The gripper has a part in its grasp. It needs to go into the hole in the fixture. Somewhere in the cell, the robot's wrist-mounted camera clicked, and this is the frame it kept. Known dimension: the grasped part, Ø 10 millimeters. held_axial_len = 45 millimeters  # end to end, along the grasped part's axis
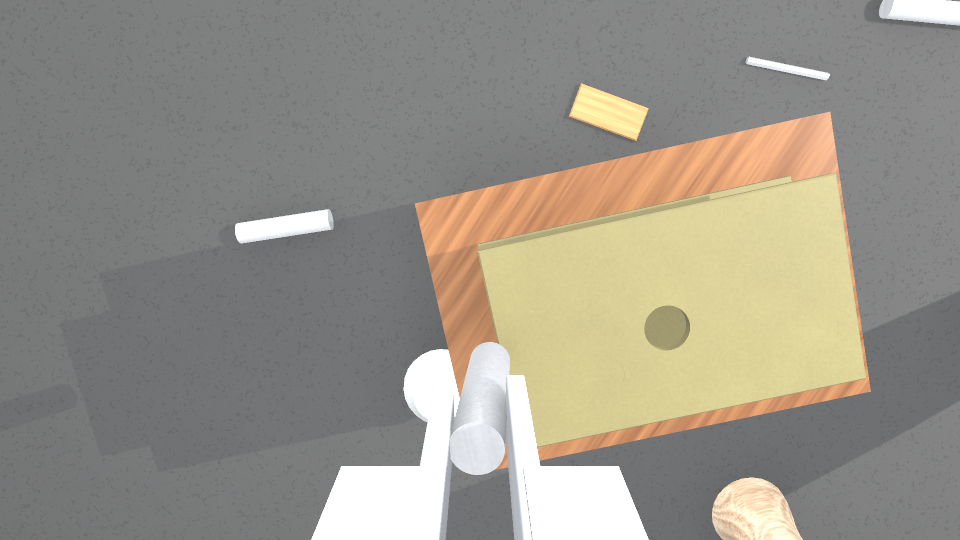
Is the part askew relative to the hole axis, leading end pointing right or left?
Right
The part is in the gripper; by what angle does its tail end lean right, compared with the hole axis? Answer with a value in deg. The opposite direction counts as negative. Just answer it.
-4
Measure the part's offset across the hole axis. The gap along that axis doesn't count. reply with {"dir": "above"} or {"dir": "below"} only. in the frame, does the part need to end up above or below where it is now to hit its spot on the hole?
{"dir": "above"}
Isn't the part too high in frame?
No
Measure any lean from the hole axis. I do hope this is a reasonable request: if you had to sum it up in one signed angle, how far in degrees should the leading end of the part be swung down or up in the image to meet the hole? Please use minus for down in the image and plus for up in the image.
-4°
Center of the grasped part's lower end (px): (490, 361)
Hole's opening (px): (667, 328)
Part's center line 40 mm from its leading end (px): (478, 435)
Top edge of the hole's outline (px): (668, 305)
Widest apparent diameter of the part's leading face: 40 px
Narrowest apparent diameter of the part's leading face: 38 px
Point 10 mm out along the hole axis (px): (680, 337)
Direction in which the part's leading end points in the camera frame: [0.07, -0.19, 0.98]
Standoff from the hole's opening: 2.1 mm
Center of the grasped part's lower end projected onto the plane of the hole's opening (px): (490, 358)
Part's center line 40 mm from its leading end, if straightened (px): (493, 420)
